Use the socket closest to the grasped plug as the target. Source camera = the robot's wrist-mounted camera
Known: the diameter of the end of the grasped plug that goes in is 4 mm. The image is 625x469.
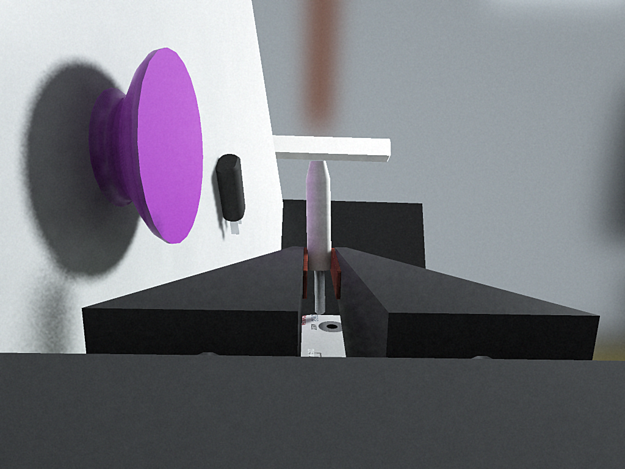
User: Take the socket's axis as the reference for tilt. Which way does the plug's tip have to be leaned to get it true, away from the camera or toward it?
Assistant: Away
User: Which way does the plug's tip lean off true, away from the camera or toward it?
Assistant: Toward
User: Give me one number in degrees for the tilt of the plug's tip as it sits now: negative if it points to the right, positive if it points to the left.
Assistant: -3°
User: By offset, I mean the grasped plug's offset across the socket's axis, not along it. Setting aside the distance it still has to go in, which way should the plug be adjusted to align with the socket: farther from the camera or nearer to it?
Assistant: Nearer
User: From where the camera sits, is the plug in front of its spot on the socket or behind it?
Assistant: behind
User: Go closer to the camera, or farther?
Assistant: Closer.
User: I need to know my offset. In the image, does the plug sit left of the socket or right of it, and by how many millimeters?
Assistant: Left of it, 4.8 mm
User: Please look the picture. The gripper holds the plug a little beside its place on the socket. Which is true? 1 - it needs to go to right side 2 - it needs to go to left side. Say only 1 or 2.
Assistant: 1
